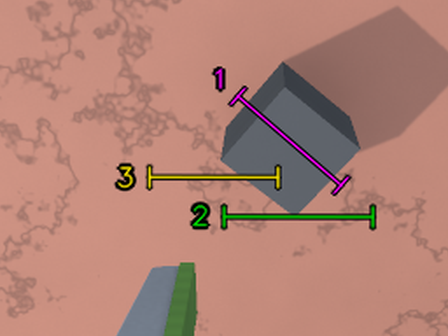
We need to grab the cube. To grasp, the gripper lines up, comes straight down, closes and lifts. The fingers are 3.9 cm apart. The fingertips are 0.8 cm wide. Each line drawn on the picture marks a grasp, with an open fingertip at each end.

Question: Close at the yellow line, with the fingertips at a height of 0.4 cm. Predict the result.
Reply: A finger hits the cube on the way in.
